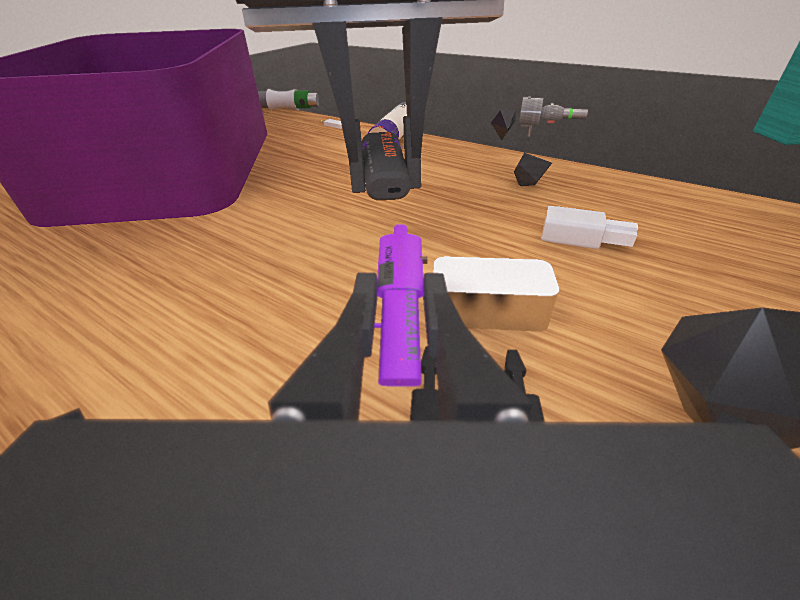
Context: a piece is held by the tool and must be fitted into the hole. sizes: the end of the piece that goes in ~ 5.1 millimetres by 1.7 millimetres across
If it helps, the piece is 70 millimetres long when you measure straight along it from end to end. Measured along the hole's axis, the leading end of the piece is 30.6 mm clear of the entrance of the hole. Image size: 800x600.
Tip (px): (400, 226)
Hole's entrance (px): (394, 190)
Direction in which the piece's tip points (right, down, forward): [0.01, -0.71, 0.70]
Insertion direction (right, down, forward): [-0.11, -0.68, 0.72]
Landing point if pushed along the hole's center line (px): (392, 187)

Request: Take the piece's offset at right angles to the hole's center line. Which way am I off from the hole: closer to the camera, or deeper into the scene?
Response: Closer to the camera.

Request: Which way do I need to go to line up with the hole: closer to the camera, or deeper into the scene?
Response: Deeper into the scene.
